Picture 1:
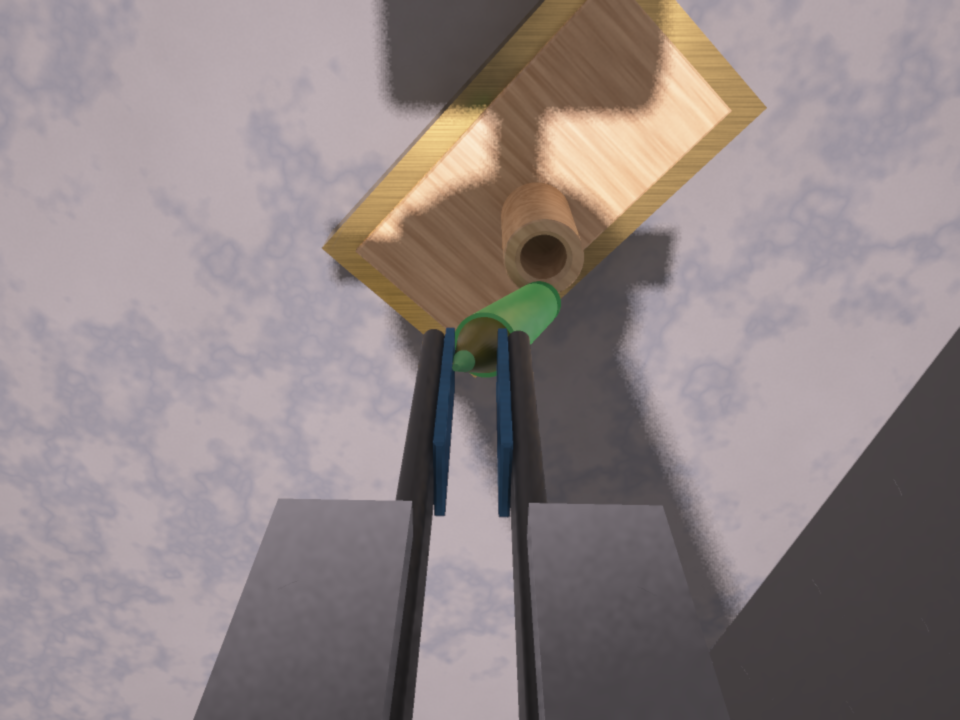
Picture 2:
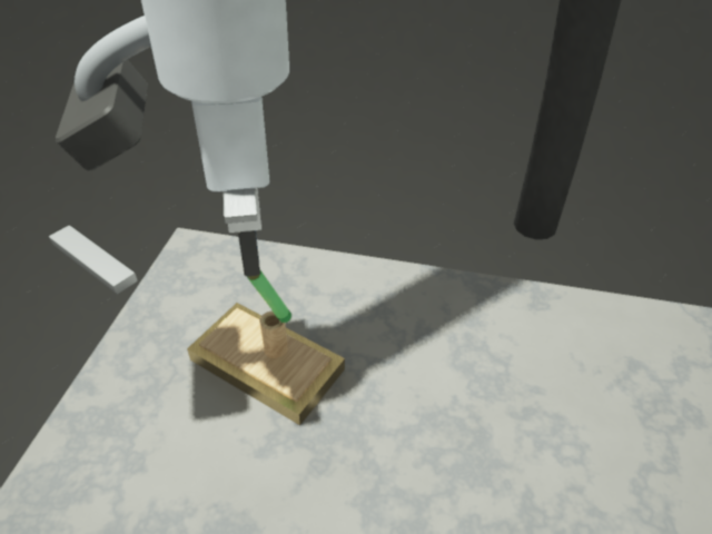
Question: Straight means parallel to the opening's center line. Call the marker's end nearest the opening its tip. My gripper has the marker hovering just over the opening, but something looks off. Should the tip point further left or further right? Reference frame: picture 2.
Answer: Further left.
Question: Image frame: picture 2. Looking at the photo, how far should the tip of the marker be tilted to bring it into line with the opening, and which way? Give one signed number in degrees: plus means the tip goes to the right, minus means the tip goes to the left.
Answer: -16.0°
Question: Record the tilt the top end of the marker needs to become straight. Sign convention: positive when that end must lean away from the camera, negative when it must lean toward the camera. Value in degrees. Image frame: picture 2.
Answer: 12.1°
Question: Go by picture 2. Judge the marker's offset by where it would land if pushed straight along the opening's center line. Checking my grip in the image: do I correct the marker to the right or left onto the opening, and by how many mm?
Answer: Left, 12 mm
